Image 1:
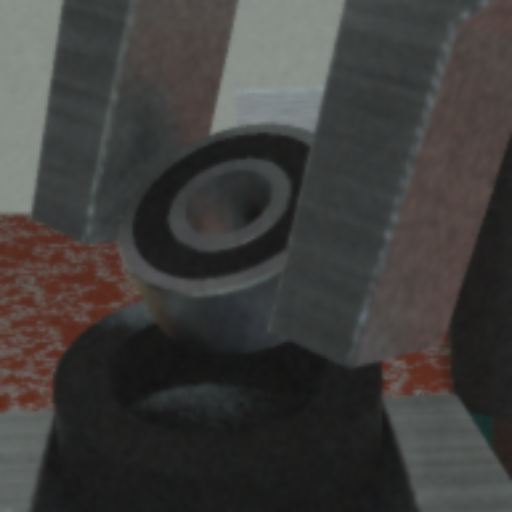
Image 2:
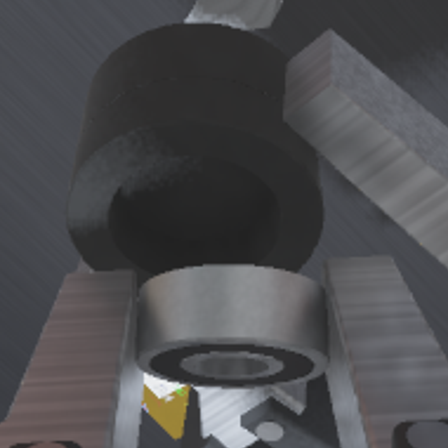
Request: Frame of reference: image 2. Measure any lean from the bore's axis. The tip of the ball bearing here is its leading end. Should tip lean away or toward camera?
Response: away
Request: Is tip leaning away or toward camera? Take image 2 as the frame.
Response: toward
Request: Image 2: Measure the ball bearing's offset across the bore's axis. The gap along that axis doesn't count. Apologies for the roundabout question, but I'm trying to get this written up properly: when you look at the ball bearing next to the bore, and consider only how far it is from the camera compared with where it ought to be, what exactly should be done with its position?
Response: Move it farther from the camera
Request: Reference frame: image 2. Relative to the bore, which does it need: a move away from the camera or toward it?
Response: away
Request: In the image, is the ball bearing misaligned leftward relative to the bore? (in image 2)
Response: No
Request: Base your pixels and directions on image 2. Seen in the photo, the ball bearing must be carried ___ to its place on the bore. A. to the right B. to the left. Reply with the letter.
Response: B
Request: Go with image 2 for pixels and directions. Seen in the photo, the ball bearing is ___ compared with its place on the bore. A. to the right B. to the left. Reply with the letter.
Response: A
